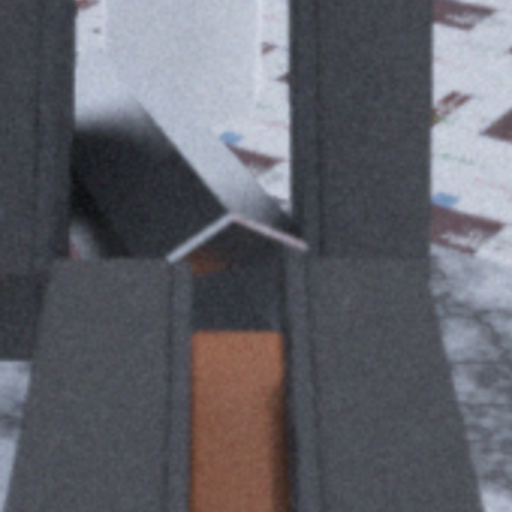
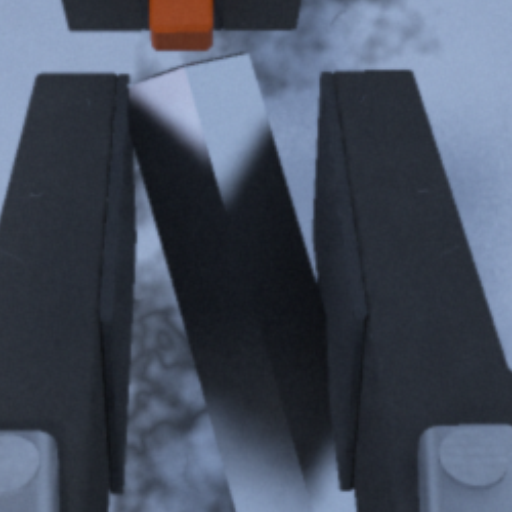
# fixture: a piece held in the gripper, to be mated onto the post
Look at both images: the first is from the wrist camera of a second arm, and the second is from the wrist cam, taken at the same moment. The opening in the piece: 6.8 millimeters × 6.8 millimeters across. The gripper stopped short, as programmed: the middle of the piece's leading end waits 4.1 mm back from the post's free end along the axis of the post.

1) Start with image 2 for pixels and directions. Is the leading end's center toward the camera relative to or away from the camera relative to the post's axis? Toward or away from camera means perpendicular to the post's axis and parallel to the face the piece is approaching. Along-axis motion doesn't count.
toward
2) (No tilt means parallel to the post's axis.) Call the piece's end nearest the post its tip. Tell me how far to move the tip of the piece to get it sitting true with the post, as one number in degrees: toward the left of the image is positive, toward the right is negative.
-16°
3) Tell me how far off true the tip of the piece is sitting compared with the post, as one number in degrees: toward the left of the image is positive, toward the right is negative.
16°
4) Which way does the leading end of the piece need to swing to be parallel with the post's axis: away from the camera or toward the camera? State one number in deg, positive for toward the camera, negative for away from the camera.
-13
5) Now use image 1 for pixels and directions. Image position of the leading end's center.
[235, 311]
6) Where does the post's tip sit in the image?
[235, 363]
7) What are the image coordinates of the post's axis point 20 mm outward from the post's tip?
[232, 207]
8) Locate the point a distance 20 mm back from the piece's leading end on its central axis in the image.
[166, 217]
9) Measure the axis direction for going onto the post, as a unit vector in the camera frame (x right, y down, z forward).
[0.00, 0.56, -0.83]
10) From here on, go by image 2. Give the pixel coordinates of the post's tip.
[181, 41]
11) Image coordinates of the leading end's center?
[181, 73]
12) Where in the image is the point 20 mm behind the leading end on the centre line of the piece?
[238, 269]
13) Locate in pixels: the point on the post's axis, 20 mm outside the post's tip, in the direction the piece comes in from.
[182, 235]
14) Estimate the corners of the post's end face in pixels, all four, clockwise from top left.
[154, 32], [208, 31], [208, 50], [156, 51]
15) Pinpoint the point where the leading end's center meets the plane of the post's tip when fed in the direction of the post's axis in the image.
[181, 36]
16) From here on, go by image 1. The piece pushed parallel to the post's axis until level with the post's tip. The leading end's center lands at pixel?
[235, 345]
